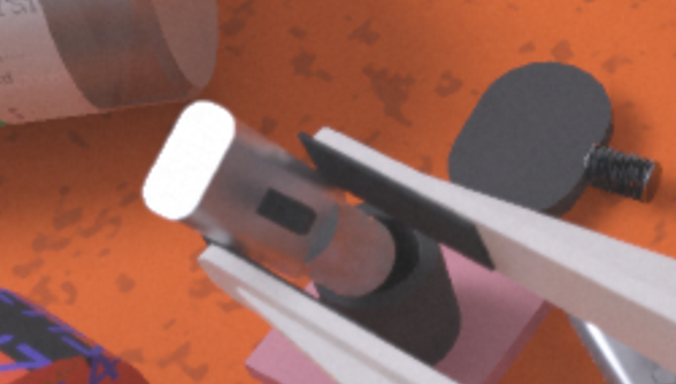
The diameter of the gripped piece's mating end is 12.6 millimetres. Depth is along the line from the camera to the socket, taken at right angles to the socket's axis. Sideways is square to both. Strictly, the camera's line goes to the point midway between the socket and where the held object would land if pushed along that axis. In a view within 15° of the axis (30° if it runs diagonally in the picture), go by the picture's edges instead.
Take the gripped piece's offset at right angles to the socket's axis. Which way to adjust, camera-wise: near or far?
Far.
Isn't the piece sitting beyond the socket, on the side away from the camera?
No
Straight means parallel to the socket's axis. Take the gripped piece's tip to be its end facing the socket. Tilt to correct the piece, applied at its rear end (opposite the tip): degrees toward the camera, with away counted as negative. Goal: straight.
-13°
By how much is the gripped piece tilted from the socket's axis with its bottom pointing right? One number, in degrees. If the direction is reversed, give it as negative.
18
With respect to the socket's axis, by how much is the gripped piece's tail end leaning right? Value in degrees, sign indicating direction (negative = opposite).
-18
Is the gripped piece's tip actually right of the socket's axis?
no
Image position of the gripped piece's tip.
(358, 257)
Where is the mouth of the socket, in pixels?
(373, 253)
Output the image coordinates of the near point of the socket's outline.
(386, 288)
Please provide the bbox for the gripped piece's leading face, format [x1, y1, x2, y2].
[322, 219, 394, 295]
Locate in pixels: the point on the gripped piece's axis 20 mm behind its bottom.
(297, 222)
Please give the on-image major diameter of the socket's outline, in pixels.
93
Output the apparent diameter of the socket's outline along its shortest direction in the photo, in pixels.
74
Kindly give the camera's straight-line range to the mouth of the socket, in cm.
28.5 cm
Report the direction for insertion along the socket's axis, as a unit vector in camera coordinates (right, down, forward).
[0.05, 0.53, 0.85]
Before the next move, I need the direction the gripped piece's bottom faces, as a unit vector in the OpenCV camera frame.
[0.24, 0.22, 0.94]
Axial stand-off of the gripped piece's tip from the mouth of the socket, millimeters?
4.3 mm
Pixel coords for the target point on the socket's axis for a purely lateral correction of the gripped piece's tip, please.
(367, 238)
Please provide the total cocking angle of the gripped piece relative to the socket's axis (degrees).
22
